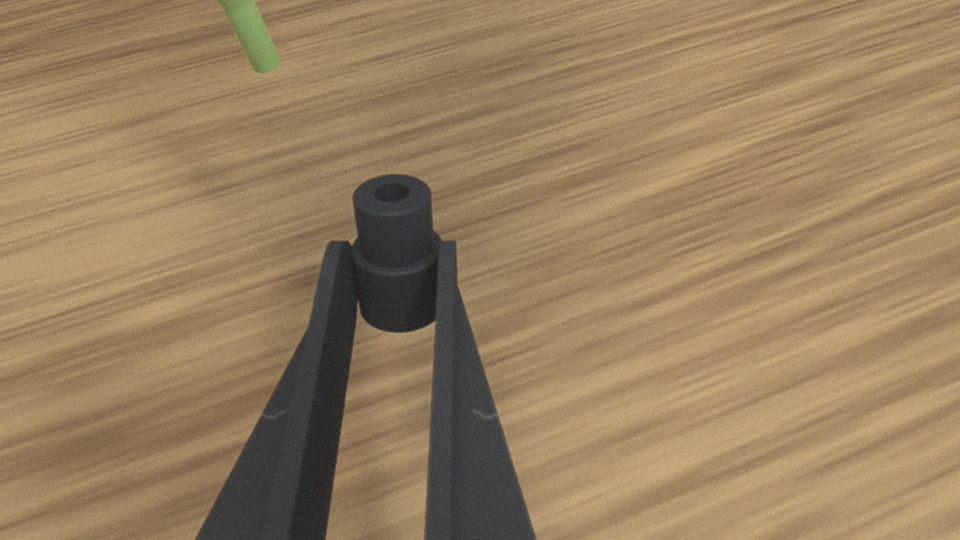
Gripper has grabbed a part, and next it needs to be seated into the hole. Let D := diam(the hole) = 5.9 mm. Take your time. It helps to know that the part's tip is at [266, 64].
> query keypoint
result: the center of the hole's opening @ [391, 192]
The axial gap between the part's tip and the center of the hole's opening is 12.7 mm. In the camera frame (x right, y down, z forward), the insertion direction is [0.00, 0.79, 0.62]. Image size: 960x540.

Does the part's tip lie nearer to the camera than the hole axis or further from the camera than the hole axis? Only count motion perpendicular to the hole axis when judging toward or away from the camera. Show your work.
Tip at [266, 64], hole at [391, 192]
Gap along the axis ≈ 12.7 mm
Pushed straight in, it lands at [280, 130]
Its miss has a component of 74.3 px further from the camera
Scale that way ≈ 2.7 px/mm
Offset = 74.3 / 2.7 = 27.5 mm
Answer: Further
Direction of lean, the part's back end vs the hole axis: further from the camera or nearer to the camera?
Nearer
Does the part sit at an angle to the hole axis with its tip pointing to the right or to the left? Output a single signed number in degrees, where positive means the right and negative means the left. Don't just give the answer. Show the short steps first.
Tip at [266, 64]
10 mm back along its center line: [242, 12]
If it were straight, that would be at [254, 5]
The difference has a component of 12.4 px to the left
At about 6.29 px/mm, that's 12.4 / 6.29 = 2.0 mm
Its back end leans asin(2.0 / 10) = 12° that way, so its tip points to the right
Answer: 12
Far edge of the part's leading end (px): [265, 56]
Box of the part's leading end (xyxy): [252, 55, 280, 73]
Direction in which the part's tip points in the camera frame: [0.14, 0.60, 0.79]
